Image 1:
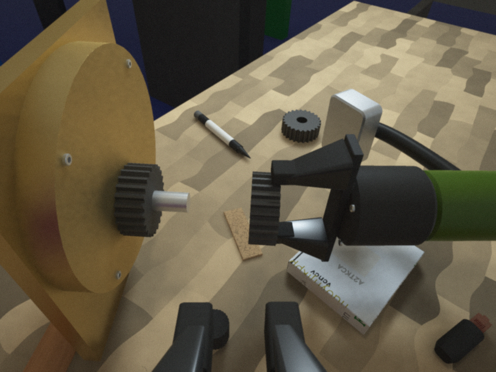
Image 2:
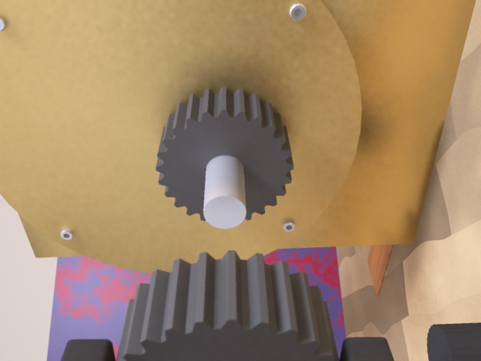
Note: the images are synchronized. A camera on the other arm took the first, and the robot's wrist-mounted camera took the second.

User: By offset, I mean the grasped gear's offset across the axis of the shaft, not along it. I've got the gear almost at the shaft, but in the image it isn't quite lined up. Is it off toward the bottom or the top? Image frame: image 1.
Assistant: bottom
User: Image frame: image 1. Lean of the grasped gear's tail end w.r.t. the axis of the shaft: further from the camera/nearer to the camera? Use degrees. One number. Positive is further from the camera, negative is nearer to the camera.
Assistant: 0
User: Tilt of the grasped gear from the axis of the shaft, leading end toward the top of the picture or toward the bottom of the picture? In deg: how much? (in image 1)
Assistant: 0°
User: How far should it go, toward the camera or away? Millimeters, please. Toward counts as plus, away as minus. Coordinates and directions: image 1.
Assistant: +0.6 mm
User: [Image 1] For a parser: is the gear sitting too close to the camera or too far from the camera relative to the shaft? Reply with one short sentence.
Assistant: It is too far from the camera.
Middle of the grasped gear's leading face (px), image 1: (250, 207)
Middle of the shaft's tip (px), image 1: (188, 202)
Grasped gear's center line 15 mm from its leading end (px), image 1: (272, 208)
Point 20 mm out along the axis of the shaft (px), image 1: (217, 204)
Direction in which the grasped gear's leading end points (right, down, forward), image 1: [-1.00, -0.06, 0.01]
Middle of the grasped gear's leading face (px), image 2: (228, 322)
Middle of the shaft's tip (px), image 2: (224, 212)
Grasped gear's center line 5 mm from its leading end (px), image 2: (228, 340)
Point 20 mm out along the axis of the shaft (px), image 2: (224, 257)
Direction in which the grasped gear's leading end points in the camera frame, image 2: [-0.02, -0.59, 0.81]
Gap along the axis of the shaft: 42.2 mm
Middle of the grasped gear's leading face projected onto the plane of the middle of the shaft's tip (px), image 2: (227, 213)
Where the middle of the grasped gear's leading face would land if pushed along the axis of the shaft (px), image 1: (188, 203)
